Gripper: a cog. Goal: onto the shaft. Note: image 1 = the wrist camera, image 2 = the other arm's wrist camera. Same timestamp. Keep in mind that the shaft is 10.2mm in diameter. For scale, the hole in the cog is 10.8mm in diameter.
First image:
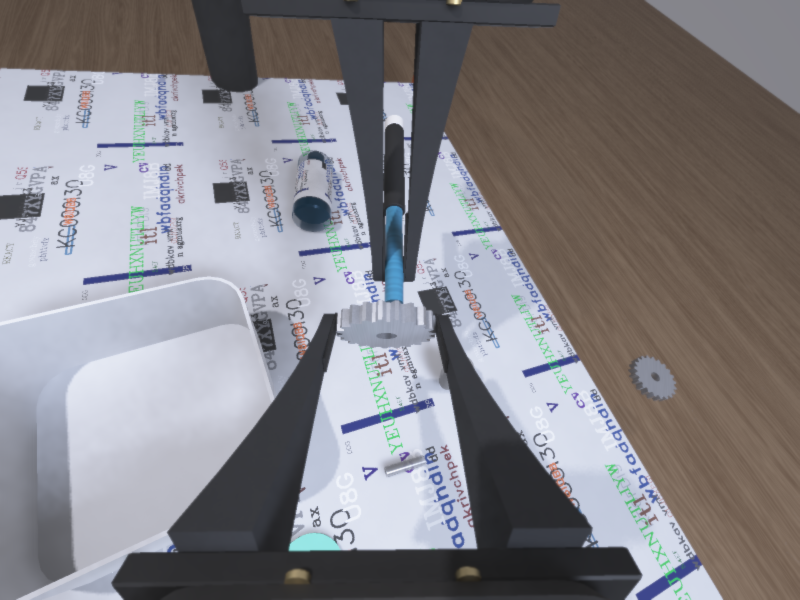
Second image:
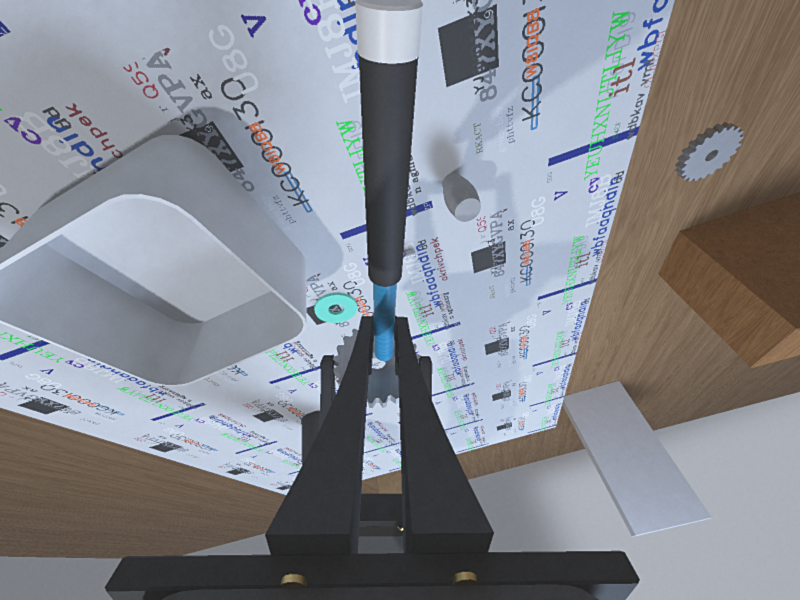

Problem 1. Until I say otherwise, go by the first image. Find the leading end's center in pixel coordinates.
(386, 318)
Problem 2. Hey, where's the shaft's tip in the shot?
(394, 303)
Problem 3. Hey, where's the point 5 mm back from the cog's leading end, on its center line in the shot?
(386, 328)
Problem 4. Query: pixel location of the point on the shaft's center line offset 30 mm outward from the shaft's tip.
(393, 357)
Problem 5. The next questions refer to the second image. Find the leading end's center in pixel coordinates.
(376, 360)
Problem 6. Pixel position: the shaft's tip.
(383, 353)
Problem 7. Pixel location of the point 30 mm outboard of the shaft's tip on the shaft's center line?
(383, 376)
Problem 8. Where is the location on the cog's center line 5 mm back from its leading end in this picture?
(377, 363)
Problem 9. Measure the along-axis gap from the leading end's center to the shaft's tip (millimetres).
8.8 mm
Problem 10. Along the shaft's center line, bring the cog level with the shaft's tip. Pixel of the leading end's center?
(376, 352)
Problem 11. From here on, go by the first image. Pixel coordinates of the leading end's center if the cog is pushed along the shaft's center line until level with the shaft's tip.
(386, 304)
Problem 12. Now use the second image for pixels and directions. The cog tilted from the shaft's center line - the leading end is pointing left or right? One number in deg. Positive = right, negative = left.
0
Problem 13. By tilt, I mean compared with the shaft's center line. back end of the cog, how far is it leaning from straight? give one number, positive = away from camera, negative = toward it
+5°
